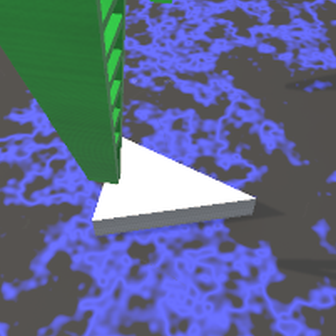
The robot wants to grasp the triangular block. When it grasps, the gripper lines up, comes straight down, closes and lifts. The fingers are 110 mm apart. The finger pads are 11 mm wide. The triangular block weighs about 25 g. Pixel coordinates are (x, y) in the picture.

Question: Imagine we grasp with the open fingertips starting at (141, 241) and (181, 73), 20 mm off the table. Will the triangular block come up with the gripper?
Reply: No.
